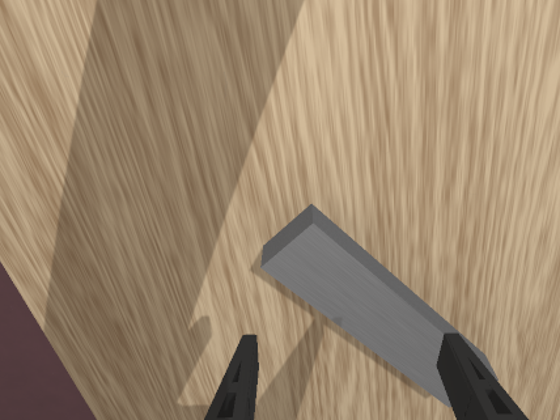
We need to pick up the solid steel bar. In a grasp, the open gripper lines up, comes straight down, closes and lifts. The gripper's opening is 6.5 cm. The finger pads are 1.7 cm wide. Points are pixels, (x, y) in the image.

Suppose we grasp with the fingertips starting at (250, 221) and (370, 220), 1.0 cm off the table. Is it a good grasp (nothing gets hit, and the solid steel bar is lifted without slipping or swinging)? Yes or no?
No
